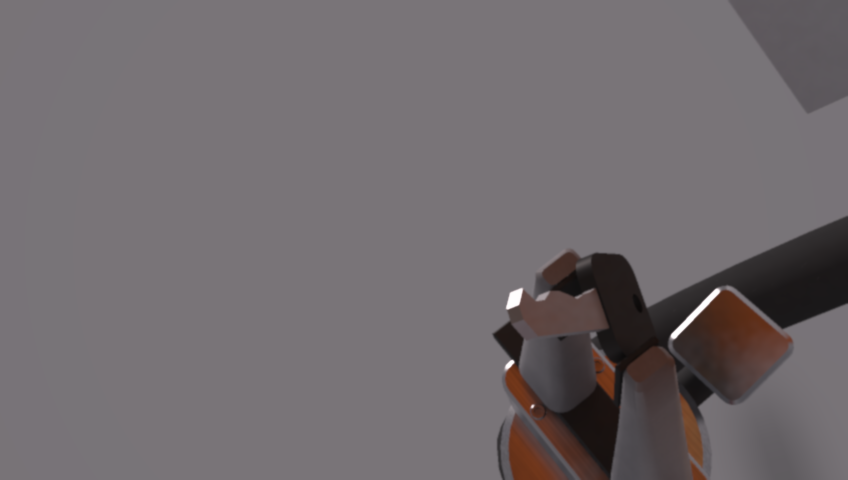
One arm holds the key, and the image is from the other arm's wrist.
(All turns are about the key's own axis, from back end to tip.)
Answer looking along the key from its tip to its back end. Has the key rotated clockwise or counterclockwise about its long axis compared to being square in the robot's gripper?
clockwise

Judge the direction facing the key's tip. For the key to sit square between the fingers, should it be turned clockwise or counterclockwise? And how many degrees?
24 degrees counterclockwise

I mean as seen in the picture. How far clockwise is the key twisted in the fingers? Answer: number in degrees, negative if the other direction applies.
24

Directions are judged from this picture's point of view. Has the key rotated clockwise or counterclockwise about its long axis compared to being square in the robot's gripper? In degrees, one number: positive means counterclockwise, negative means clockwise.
-24
